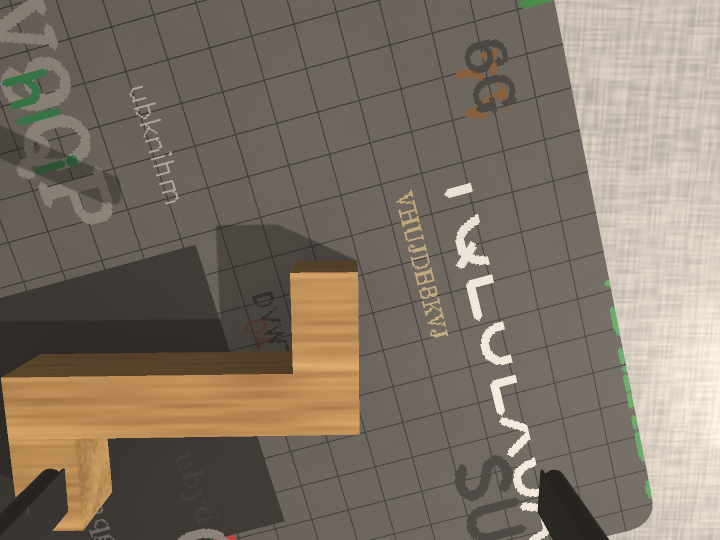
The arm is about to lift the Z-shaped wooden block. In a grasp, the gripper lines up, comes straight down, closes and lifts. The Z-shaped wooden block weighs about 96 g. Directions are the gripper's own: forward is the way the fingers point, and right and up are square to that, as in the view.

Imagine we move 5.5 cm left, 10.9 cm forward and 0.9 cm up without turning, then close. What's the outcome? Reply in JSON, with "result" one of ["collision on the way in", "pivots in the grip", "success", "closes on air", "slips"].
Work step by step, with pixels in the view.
Open fingertips: (59, 323) and (324, 325)
Their height above the table: 1.0 cm
Way in: a finger hits the Z-shaped wooden block at (323, 324).
Answer: {"result": "collision on the way in"}
